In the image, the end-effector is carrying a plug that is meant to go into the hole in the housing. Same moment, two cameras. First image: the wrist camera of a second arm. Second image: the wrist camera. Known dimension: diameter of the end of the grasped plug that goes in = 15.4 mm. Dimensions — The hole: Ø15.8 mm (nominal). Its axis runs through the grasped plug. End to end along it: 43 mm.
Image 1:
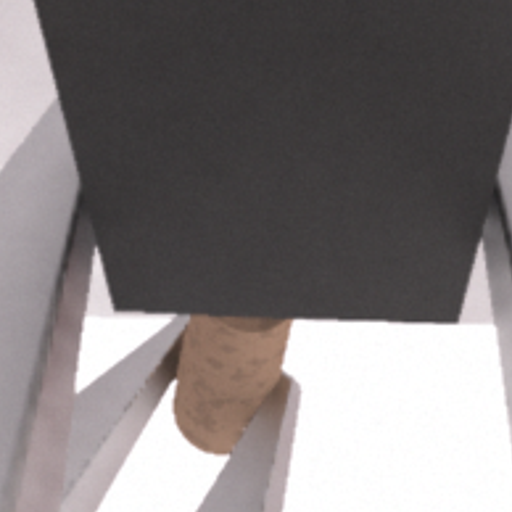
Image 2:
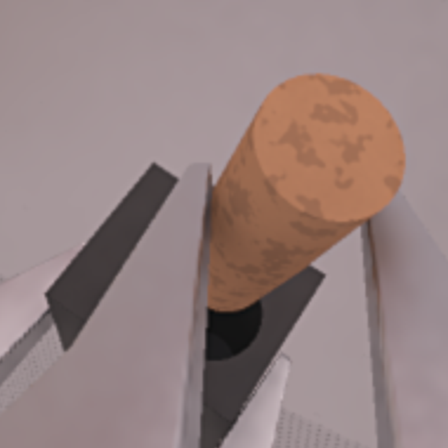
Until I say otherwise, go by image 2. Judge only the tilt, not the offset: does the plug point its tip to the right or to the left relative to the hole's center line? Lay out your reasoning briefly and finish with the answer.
Tip at (225, 266)
30 mm back along its center line: (289, 192)
If it were straight, that would be at (249, 181)
The difference has a component of 41.5 px to the right
At about 8.76 px/mm, that's 41.5 / 8.76 = 4.7 mm
Its rear end leans asin(4.7 / 30) = 9° that way, so its tip points to the left
=> left
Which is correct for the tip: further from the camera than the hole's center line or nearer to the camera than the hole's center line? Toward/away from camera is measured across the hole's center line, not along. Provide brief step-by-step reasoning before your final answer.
Image 2: tip at (225, 266), hole at (214, 312)
Image 1: tip at (250, 284), hole at (237, 214)
Let g be the gap along the axis, d the offset away from image 2's camera, and s the offset to the right in image 2
s ≈ -0.5 mm
In image 2 it looks 6.7 mm out along the axis: 0.28 g + 0.96 d + 0.01 s = 6.7
In image 1 it looks 9.1 mm out along the axis: 0.57 g - 0.74 d - 0.35 s = 9.1
Solving: g = 17.9 mm, d = 1.8 mm
=> further
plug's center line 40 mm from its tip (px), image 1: (222, 397)
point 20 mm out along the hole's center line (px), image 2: (226, 274)
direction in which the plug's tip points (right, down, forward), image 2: [-0.31, 0.41, 0.86]
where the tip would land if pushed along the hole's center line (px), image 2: (214, 301)
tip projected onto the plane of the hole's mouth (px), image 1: (246, 204)
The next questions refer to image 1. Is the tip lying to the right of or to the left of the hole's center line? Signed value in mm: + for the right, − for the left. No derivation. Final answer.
+1.2
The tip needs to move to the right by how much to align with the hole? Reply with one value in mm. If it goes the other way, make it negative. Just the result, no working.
-1.2
